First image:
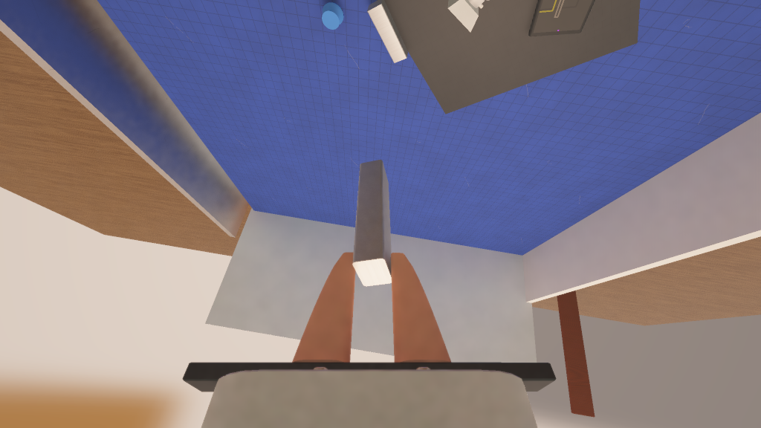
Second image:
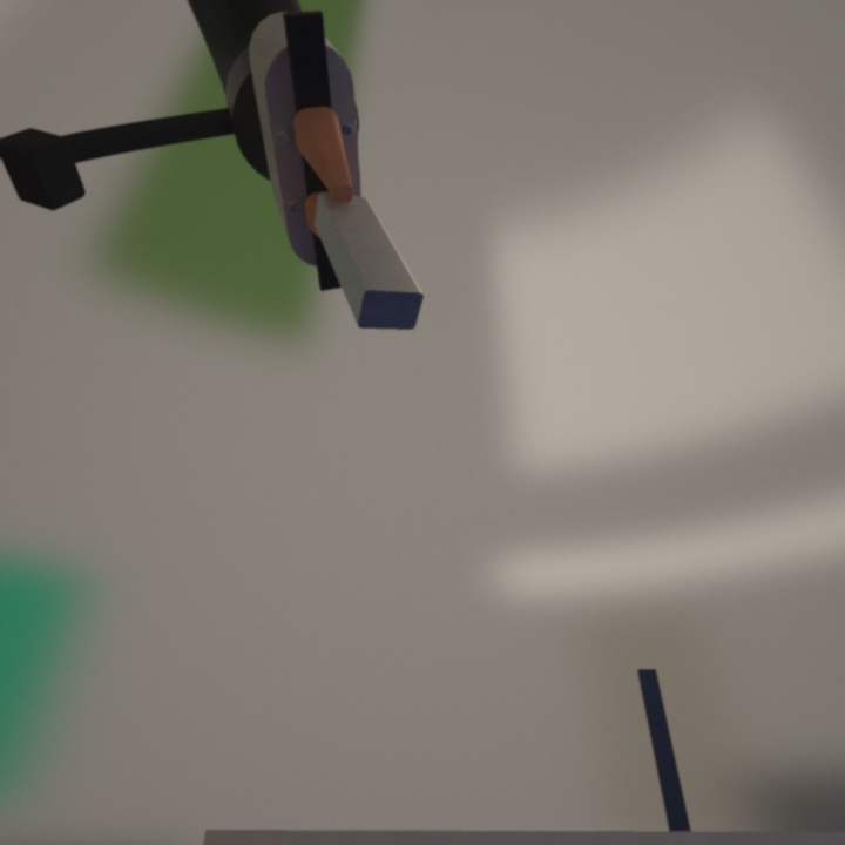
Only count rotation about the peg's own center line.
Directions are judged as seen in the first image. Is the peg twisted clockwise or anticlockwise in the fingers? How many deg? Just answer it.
14 degrees anticlockwise
